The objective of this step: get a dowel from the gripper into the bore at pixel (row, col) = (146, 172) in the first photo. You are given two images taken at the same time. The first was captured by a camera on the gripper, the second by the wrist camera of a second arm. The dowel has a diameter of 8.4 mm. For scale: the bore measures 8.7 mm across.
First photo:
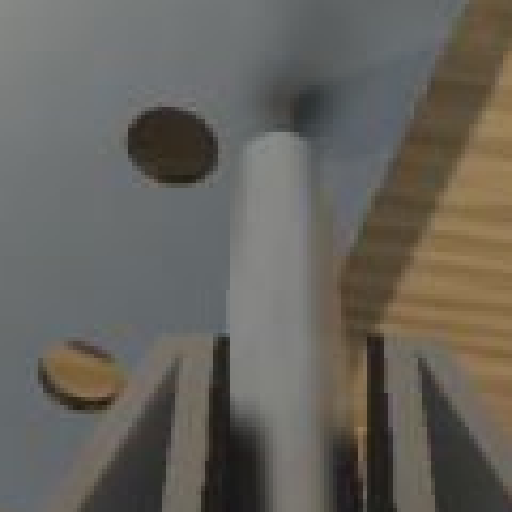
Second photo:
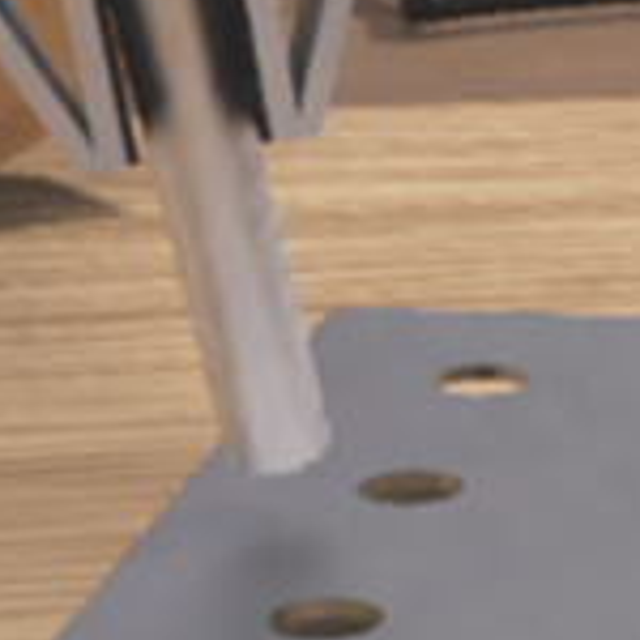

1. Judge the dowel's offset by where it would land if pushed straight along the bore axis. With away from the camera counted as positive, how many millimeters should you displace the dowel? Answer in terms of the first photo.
4.0 mm

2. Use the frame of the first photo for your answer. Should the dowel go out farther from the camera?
Yes

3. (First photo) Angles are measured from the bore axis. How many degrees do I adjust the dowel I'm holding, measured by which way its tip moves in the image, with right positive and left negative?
7°

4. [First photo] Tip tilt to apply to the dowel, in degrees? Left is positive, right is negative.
-7°

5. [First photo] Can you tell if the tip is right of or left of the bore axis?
right

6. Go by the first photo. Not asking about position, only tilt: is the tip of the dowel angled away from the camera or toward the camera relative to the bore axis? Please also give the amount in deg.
away, 10°

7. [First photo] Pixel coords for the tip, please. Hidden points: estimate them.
(278, 172)

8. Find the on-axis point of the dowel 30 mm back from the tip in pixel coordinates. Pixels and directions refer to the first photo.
(293, 459)

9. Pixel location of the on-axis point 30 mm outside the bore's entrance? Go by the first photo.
(80, 453)

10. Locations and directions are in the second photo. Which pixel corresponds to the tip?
(280, 455)

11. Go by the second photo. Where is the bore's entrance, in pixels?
(410, 487)

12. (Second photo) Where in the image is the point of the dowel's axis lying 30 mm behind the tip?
(192, 103)

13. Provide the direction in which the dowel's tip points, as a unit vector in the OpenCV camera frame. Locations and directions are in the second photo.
[0.11, 0.81, 0.58]

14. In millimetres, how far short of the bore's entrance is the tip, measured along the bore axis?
4.2 mm

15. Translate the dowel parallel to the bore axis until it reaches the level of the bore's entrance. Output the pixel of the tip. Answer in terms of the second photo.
(284, 504)

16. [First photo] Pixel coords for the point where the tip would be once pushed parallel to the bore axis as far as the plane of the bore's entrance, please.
(284, 138)

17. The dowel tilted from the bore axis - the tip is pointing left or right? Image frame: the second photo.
right

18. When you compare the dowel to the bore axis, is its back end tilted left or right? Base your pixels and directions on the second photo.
left
